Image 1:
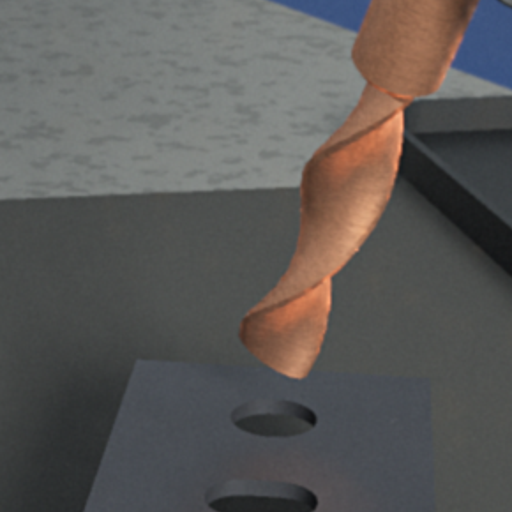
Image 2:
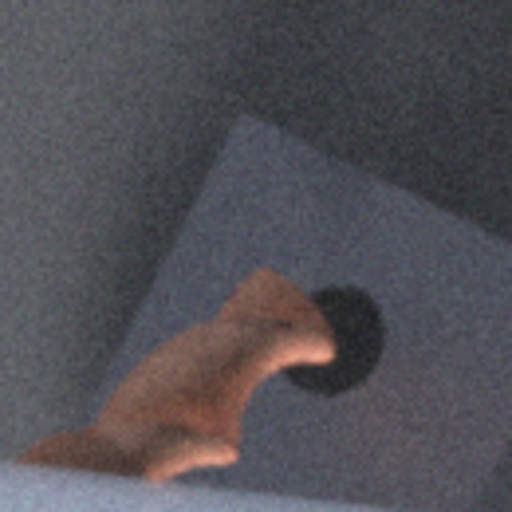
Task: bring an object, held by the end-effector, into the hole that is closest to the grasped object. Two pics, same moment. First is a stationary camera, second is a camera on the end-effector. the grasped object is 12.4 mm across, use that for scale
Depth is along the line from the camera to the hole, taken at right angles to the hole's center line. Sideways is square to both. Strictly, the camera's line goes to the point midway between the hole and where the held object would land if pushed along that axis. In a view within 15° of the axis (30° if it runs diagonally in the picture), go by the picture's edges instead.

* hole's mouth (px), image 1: (273,417)
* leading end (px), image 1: (272,353)
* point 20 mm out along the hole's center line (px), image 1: (278,294)
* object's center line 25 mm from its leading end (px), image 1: (324,233)
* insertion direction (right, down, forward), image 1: [-0.03, 0.94, 0.34]
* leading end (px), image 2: (291,314)
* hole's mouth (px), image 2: (329,338)
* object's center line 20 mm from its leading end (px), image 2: (230,371)
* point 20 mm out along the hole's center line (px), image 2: (254,308)
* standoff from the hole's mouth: 10.3 mm
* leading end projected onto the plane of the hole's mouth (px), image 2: (328,330)
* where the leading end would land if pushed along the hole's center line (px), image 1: (270,415)

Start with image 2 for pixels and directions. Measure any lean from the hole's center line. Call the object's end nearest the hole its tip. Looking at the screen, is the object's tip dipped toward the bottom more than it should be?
No

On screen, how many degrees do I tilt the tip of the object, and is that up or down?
21°, down

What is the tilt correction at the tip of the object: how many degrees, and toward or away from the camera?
15° toward the camera

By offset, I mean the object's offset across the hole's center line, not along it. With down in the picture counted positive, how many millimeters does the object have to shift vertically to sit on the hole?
0.8 mm

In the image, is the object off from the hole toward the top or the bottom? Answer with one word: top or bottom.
top

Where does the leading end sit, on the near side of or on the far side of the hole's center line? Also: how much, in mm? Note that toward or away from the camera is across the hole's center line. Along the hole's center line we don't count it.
far side, 0.5 mm
